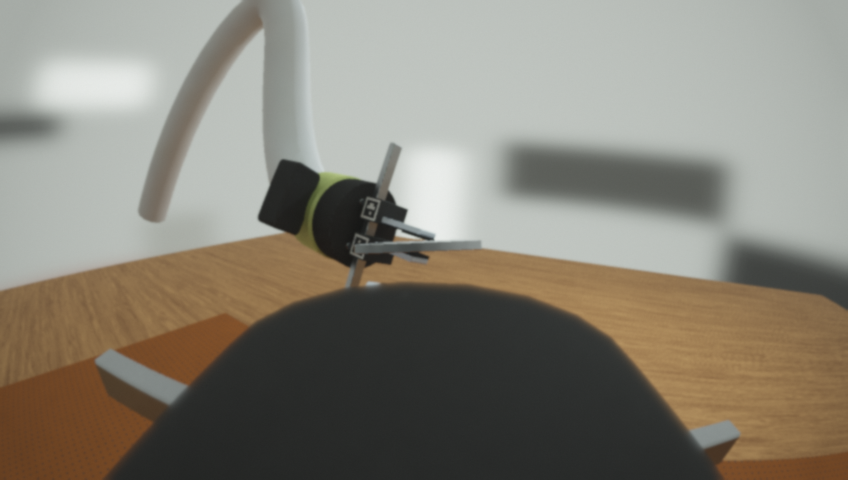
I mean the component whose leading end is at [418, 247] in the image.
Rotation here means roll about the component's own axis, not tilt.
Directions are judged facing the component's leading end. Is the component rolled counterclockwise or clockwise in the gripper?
counterclockwise

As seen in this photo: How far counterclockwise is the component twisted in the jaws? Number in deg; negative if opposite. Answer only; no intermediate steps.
+19.6

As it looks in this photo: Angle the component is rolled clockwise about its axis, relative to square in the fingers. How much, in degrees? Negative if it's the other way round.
-19.6
